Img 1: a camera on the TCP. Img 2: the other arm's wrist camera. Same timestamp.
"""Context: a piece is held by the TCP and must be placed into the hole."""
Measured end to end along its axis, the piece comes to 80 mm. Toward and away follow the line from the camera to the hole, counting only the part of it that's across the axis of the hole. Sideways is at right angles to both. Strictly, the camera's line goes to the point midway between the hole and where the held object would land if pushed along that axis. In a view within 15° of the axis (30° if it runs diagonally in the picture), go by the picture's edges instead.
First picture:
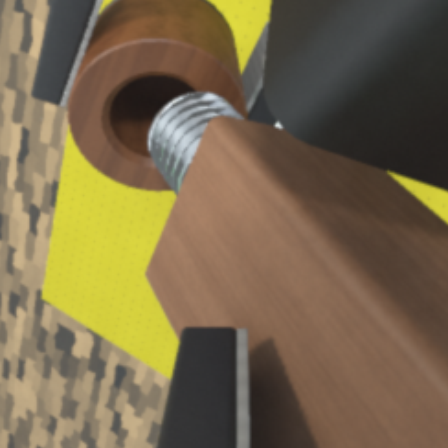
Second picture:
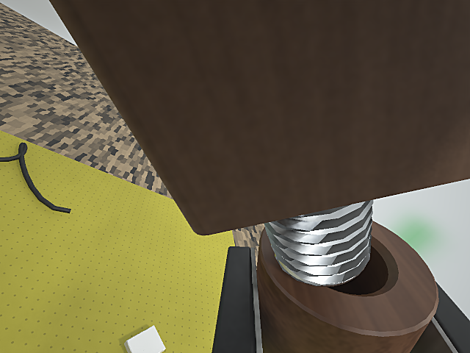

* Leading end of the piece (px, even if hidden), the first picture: (191, 133)
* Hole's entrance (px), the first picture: (158, 122)
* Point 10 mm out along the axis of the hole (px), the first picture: (156, 156)
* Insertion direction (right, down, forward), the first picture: [-0.08, -0.55, 0.83]
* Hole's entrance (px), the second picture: (339, 250)
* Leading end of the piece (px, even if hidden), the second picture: (319, 244)
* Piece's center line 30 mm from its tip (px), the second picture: (290, 68)
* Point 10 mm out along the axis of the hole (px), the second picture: (353, 206)
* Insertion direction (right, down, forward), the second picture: [-0.03, 0.89, 0.46]
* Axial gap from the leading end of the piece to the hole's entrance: 3 mm
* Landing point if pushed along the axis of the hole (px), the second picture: (315, 258)
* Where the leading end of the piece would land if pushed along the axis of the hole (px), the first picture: (191, 122)

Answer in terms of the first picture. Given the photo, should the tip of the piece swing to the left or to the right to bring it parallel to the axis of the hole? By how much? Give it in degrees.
Right, 22°

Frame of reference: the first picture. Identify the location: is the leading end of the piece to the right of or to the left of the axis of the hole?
Right

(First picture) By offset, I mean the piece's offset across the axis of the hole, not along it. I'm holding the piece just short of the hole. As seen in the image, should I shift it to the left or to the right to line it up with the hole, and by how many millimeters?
To the left, 6 mm

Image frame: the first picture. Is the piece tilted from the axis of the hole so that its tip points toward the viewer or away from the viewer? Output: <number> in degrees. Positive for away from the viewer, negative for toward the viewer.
3
